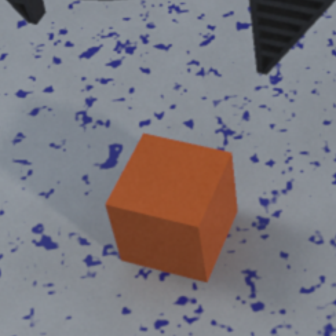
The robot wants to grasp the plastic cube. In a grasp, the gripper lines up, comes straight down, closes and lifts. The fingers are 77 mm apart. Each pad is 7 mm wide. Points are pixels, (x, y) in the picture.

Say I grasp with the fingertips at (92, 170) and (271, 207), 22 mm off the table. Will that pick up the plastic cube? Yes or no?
Yes
